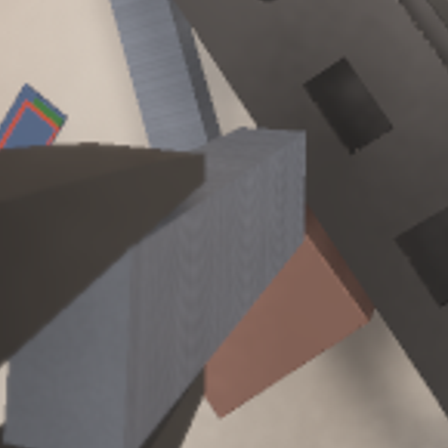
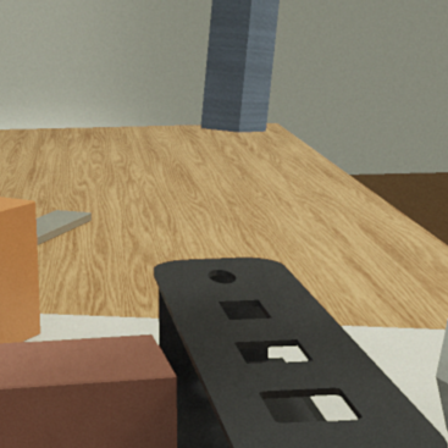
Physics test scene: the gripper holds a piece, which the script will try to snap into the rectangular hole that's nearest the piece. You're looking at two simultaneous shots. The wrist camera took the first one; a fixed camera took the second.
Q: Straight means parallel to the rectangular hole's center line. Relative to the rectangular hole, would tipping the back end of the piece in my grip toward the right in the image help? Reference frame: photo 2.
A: No
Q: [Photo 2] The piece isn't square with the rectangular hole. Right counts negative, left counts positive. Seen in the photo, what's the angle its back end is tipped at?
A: -5°
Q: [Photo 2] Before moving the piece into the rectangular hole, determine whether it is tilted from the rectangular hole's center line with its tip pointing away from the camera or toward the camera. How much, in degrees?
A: toward, 4°
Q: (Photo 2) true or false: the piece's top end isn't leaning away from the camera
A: false
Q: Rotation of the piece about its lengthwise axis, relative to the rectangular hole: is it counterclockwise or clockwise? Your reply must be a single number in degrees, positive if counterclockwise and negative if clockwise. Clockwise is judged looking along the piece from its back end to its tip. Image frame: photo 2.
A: -36
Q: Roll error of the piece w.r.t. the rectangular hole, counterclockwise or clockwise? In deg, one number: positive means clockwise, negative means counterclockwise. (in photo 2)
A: +36
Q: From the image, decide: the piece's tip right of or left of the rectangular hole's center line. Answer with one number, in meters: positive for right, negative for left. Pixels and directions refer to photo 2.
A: -0.004
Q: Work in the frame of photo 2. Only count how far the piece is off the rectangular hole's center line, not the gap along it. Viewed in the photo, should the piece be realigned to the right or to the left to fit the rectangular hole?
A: Right
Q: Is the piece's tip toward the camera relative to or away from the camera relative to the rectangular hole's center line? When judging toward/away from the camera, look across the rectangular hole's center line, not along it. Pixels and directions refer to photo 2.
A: toward
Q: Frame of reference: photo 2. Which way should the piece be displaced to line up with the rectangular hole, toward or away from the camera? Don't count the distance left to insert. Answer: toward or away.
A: away
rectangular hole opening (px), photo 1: x=347, y=106
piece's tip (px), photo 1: x=271, y=183
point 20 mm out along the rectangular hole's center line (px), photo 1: x=331, y=122
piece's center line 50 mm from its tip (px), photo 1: x=195, y=244
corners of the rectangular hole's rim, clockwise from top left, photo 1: x=301, y=85, x=344, y=56, x=394, y=127, x=349, y=156
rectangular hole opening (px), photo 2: x=244, y=309
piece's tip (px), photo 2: x=233, y=129
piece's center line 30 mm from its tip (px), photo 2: x=242, y=36
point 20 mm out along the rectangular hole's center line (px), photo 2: x=245, y=253
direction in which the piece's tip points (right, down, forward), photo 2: [-0.08, 0.97, 0.21]
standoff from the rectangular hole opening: 0.062 m
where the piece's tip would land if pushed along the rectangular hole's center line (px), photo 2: x=232, y=311
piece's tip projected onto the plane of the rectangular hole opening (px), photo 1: x=336, y=118
